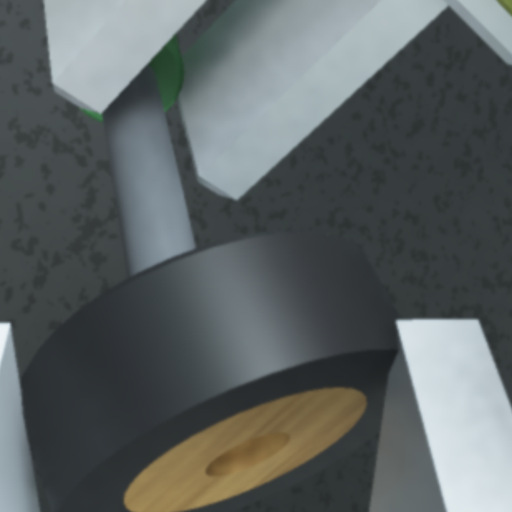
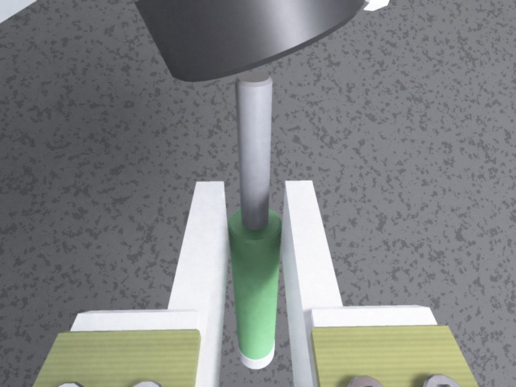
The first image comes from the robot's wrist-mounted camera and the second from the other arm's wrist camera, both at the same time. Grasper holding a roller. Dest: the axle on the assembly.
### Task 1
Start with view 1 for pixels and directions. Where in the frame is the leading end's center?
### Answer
(196, 338)

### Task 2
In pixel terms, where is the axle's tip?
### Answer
(170, 308)

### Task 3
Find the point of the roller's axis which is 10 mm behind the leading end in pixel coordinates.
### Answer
(246, 452)

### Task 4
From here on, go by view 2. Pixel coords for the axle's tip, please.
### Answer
(253, 76)

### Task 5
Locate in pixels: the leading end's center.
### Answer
(263, 38)

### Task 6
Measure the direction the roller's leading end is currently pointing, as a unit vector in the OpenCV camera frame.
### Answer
[0.34, 0.76, 0.56]

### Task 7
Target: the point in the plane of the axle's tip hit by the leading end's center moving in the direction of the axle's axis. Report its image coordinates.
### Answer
(263, 84)

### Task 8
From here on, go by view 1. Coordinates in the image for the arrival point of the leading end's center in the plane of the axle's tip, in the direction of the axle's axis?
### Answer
(183, 277)

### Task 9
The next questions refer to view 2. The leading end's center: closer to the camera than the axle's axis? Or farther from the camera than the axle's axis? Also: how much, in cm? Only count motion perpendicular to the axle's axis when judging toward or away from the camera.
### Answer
Closer, 0.34 cm

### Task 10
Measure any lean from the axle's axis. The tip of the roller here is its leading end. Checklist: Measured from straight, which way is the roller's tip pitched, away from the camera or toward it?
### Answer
The tip is pitched 2° toward the camera.

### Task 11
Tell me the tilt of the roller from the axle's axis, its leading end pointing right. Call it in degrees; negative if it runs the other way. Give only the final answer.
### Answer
+20

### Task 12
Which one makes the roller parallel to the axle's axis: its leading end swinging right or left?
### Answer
Left
